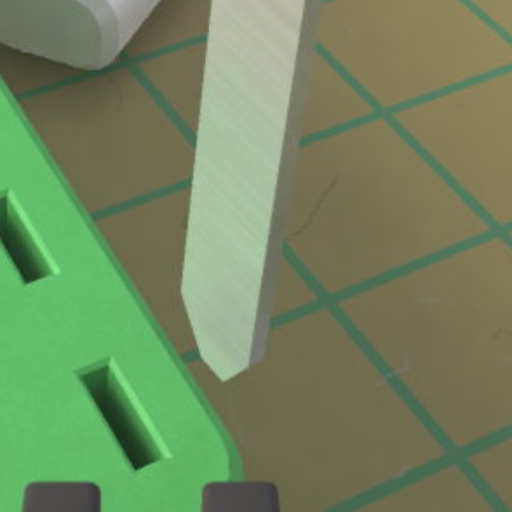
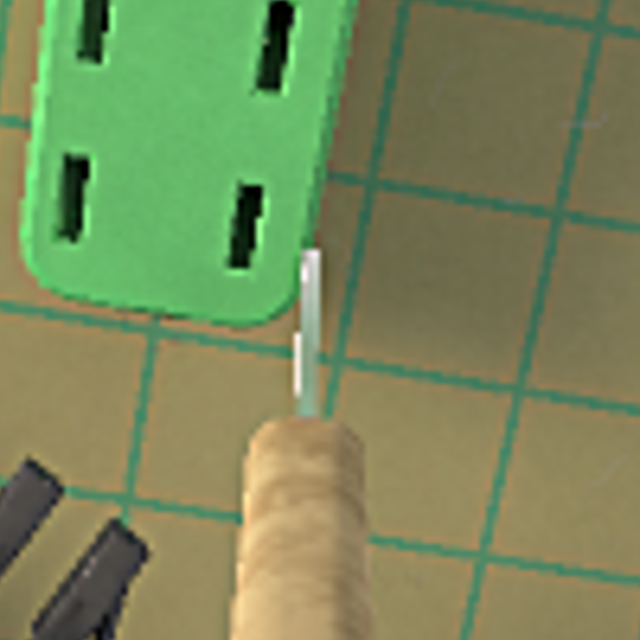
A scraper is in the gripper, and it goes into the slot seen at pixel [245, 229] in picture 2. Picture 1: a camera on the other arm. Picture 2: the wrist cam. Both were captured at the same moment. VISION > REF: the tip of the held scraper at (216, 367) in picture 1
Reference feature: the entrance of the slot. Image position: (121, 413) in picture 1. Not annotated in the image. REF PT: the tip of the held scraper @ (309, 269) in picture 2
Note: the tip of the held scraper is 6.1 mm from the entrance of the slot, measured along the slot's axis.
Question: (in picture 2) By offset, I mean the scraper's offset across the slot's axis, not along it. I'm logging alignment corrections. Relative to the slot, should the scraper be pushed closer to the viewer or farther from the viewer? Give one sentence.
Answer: It should be pushed closer to the viewer.

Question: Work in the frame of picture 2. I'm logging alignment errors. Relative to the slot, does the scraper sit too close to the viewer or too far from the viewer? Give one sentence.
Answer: It sits too far from the viewer.

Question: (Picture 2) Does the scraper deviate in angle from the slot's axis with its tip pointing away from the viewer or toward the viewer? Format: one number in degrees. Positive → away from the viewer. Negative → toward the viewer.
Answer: 2

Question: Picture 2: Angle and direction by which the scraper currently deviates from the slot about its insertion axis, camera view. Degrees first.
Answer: 7° counterclockwise

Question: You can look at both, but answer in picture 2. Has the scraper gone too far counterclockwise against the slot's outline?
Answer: Yes

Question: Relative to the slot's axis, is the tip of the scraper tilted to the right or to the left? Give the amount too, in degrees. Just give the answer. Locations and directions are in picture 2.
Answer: 1° left

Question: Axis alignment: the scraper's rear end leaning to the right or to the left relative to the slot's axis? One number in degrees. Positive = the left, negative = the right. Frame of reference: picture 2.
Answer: -1

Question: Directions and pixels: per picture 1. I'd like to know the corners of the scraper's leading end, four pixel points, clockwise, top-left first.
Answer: (201, 357), (209, 353), (230, 377), (222, 381)

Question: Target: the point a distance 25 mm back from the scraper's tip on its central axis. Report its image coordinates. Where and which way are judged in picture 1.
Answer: (235, 224)

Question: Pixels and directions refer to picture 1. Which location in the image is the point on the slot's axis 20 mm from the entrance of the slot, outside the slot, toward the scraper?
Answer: (131, 310)

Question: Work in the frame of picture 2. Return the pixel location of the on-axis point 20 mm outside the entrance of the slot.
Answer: (238, 277)

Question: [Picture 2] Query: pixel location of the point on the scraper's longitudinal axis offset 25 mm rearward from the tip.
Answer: (308, 331)

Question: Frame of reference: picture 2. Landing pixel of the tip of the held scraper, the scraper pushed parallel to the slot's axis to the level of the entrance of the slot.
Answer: (309, 255)

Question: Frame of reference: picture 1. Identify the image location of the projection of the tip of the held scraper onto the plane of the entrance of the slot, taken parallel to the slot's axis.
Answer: (211, 397)
